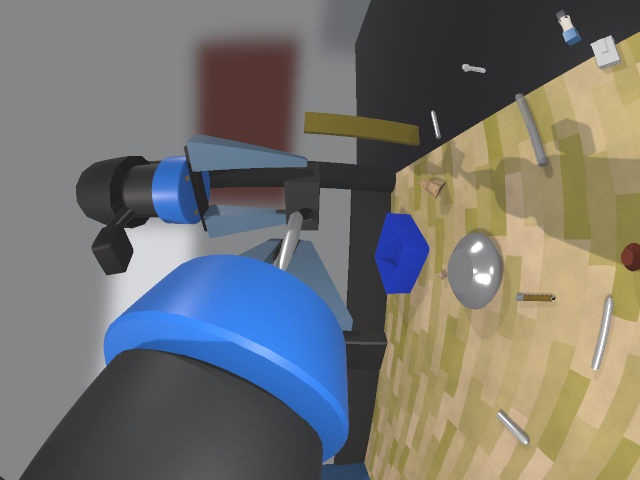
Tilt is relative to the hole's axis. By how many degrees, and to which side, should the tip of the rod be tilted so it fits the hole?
6° to the left
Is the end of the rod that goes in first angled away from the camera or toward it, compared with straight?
away
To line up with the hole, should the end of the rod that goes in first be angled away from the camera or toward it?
toward
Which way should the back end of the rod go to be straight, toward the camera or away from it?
Away from the camera, by 2°.
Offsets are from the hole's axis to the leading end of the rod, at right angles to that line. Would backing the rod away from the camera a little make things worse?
No
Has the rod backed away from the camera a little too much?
No
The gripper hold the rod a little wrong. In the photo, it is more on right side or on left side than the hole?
Left side
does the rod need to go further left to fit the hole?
no
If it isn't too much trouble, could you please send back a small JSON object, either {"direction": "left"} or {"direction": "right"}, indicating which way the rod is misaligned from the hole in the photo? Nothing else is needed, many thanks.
{"direction": "left"}
